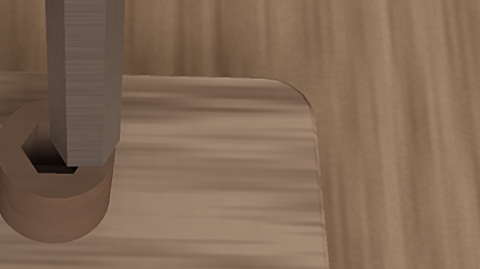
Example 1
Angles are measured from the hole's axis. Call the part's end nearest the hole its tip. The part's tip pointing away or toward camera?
away

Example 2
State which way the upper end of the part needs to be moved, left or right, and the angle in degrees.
Right, 3 degrees

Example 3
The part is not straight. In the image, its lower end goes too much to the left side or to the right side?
right

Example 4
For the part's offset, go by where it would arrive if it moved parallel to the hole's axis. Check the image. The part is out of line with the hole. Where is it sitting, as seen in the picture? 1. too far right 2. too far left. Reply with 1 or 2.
1

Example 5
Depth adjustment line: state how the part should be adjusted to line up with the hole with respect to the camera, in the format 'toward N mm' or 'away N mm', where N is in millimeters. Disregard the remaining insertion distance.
away 5.5 mm
